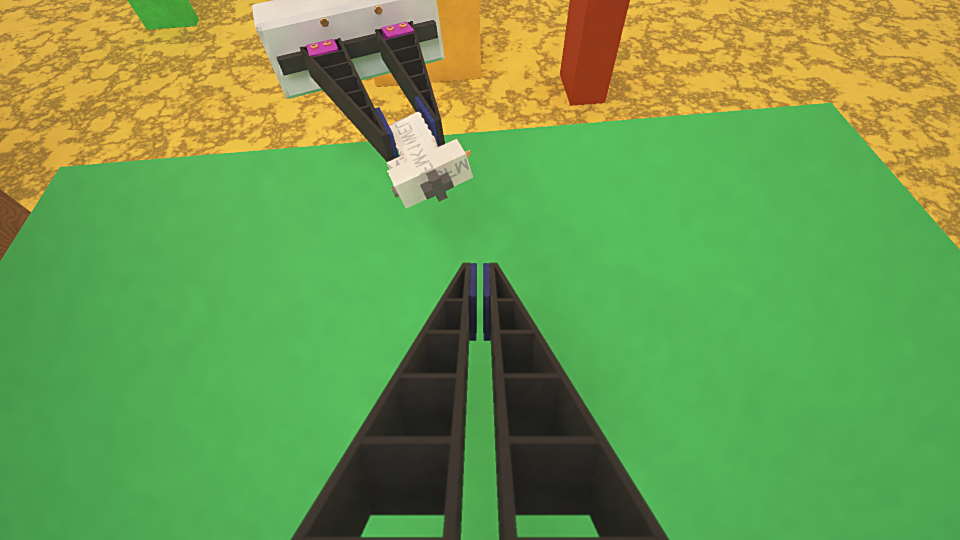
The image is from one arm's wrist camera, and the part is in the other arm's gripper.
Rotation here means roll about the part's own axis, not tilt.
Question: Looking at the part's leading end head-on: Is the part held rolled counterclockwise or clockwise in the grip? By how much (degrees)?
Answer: 10° counterclockwise
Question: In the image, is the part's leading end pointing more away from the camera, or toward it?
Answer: toward
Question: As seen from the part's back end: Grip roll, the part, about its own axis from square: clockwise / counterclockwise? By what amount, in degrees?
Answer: 10° clockwise
